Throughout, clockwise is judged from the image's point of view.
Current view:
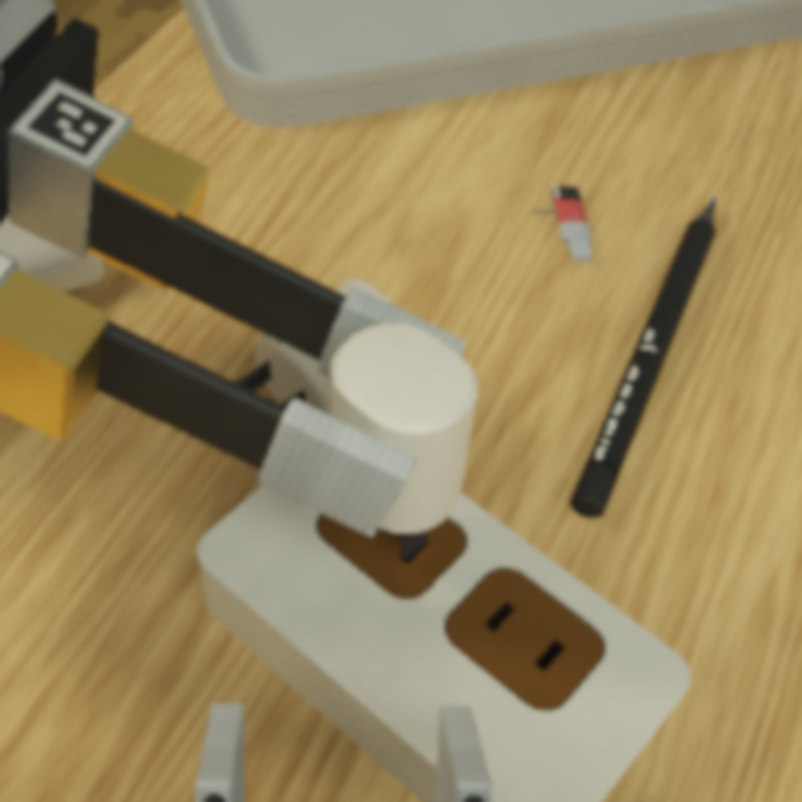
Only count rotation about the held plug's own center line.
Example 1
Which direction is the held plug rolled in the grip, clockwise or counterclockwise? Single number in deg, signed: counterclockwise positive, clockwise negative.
-26
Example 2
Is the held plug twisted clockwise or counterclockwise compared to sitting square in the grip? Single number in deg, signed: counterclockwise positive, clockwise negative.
-26
